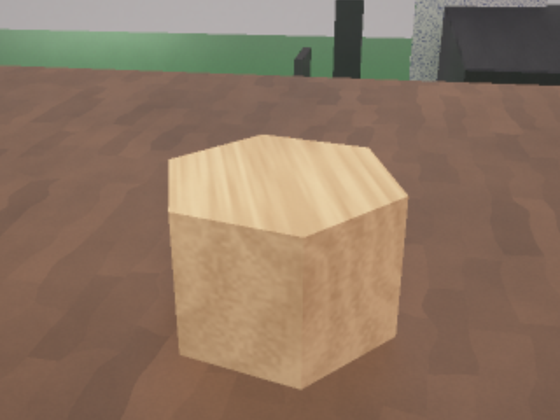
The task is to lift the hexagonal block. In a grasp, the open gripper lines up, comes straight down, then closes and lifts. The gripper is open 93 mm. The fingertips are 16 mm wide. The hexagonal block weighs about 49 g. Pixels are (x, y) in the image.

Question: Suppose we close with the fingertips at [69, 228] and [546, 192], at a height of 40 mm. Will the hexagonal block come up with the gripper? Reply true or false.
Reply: false
